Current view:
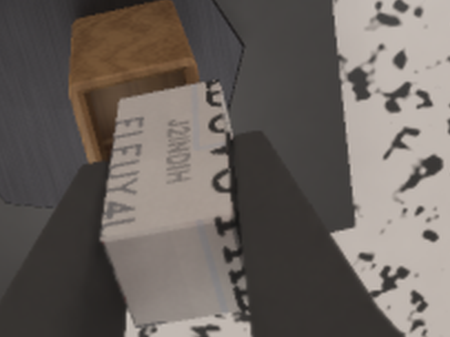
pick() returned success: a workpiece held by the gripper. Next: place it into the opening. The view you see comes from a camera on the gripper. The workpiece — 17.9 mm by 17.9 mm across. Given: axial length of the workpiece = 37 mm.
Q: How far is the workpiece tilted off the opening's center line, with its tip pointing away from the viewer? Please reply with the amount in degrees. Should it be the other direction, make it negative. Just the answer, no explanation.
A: -6
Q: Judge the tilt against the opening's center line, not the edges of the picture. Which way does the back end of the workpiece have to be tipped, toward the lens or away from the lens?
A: Toward the lens
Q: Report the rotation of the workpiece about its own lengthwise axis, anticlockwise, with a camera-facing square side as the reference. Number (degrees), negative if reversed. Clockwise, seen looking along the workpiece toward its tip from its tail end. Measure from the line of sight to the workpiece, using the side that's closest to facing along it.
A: 13
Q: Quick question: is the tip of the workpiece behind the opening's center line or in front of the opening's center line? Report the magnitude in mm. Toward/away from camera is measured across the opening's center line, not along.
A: 0.0 mm
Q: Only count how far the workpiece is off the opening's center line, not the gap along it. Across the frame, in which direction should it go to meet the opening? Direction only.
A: left
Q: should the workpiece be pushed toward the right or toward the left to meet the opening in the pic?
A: toward the left
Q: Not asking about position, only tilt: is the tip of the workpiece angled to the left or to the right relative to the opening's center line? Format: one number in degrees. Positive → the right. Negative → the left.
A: 8
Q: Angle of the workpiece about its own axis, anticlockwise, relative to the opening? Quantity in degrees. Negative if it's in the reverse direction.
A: 3
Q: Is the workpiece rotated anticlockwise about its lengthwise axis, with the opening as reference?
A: Yes
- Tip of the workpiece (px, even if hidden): [180, 129]
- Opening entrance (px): [144, 128]
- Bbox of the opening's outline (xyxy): [83, 71, 202, 182]
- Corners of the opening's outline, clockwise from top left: [83, 94], [184, 71], [202, 160], [107, 182]
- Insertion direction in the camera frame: [-0.12, -0.42, 0.90]
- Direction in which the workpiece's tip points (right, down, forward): [0.00, -0.53, 0.85]
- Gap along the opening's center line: 3.5 mm
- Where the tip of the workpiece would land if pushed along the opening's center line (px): [178, 121]
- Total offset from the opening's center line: 6.4 mm
